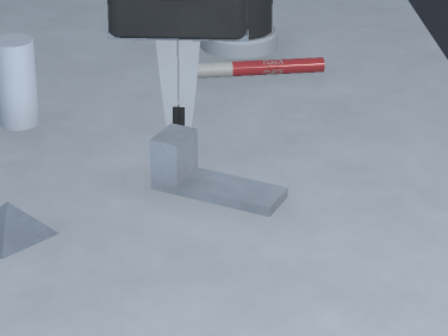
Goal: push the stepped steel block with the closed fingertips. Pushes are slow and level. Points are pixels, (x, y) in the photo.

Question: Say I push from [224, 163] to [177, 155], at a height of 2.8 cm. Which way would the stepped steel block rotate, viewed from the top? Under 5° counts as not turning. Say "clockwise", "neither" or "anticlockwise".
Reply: neither
